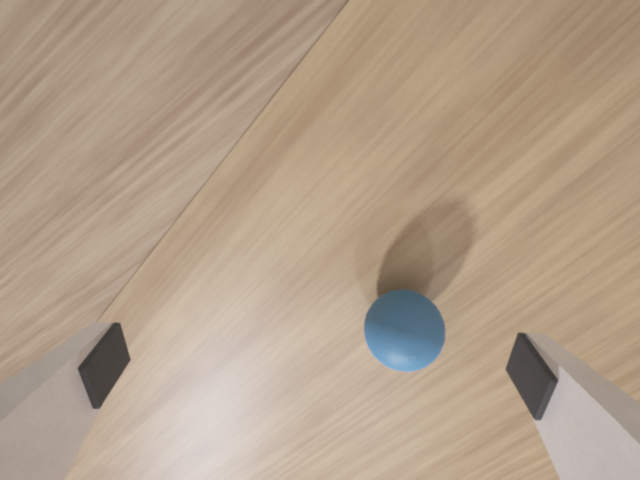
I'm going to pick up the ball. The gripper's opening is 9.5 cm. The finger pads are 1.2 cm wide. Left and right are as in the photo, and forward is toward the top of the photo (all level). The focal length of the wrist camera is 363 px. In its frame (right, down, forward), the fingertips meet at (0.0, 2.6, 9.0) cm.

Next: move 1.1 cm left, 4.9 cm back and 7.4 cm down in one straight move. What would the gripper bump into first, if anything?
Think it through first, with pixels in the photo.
Path of the gripper's tip: (318, 345) to (297, 314)
Height above the table: 8.0 cm to 0.7 cm
After 5.8 cm, a finger hits the ball at (419, 335).
Answer: The ball

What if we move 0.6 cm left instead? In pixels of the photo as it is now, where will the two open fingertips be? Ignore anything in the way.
(103, 340) and (486, 350)
